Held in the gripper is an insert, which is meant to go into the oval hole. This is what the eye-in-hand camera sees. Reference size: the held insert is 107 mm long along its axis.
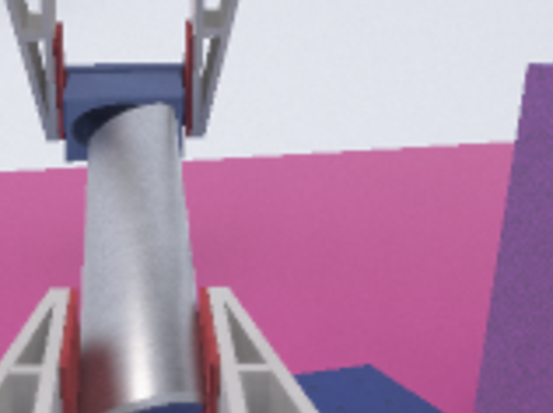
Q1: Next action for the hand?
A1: Tilt the insert's back end 12° up in the image, pivoting on its tip. Roll it 26° clockwise, as seen from its back end. Move the insert 1.9 mm left and 1.3 mm down in the image. Then slide it straight in.
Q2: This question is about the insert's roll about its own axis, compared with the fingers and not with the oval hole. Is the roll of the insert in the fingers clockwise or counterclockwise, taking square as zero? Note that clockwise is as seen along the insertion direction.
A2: Counterclockwise
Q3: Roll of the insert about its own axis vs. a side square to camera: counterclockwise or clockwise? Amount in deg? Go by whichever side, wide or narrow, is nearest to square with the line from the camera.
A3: 25° counterclockwise
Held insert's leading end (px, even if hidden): [131, 127]
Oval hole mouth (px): [123, 129]
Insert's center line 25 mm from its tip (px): [132, 176]
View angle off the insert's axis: 27°
